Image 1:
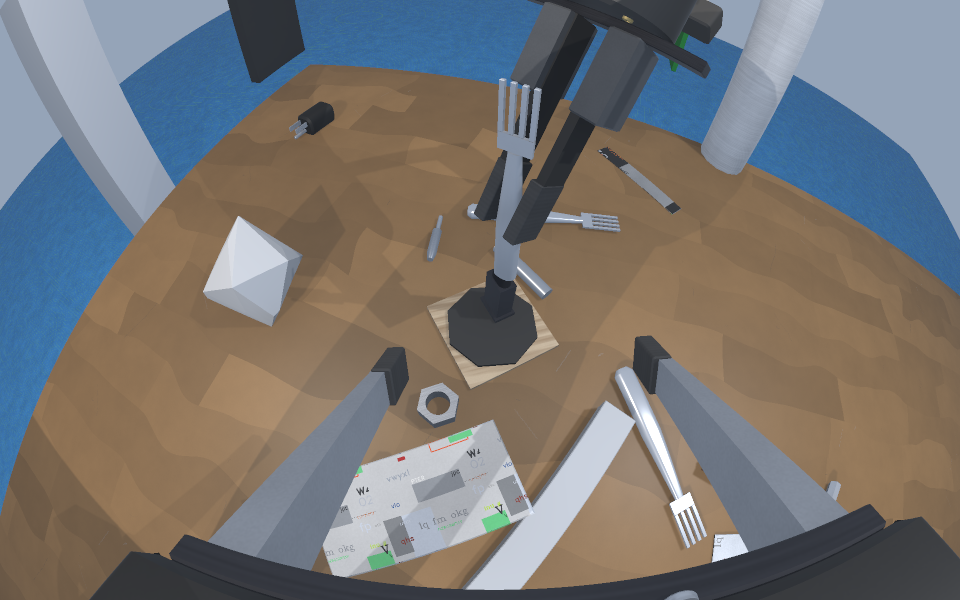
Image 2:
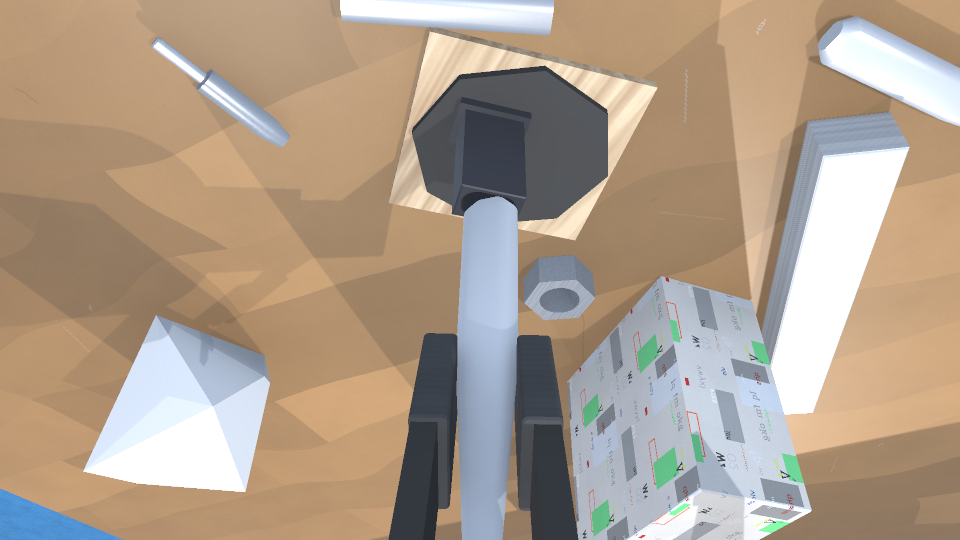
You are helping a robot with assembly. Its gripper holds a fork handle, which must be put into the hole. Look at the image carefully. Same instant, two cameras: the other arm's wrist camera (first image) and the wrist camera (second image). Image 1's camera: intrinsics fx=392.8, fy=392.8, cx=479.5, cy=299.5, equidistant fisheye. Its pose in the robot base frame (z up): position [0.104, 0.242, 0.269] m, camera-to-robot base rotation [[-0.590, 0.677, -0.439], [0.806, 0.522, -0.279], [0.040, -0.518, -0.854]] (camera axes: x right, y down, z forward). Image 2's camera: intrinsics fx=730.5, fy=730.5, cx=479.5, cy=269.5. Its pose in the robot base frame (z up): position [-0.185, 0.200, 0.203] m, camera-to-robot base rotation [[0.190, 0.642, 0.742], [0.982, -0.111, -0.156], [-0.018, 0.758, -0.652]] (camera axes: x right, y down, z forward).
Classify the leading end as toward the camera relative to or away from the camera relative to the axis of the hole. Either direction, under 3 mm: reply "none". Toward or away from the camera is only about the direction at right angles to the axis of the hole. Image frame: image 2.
none
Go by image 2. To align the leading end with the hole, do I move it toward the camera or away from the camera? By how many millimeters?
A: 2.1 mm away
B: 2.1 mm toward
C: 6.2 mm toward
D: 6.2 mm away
A
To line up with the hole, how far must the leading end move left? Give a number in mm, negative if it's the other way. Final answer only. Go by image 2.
0.7
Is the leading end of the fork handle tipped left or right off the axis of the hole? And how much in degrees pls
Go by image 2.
right, 1°
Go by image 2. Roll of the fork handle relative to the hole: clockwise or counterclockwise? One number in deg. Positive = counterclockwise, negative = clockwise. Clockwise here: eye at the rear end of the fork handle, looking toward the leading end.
33
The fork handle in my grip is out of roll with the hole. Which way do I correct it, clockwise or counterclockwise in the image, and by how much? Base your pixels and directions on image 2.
Clockwise, by 33°.
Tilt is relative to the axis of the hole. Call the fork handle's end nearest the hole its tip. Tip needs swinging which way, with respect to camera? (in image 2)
Away from the camera.
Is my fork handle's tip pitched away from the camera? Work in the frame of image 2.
No.
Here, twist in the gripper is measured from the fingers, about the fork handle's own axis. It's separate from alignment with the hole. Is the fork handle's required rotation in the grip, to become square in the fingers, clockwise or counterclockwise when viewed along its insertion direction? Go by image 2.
Clockwise
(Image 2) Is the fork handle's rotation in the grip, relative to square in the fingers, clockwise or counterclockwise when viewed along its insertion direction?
Counterclockwise
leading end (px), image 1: (504, 276)
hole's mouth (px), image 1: (501, 278)
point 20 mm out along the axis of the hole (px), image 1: (504, 260)
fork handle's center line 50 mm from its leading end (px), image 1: (508, 229)
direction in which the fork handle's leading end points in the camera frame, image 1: [0.00, 0.50, 0.87]
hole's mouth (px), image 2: (488, 206)
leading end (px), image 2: (490, 204)
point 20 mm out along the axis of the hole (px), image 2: (487, 256)
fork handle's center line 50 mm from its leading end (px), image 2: (487, 347)
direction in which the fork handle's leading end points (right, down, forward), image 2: [0.03, -0.79, 0.61]
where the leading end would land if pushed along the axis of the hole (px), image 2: (490, 201)
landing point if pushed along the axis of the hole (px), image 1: (504, 277)
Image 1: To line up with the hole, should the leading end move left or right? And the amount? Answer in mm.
left, 1.8 mm
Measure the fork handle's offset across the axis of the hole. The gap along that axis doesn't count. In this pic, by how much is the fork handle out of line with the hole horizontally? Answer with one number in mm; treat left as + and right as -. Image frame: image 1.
-1.8 mm
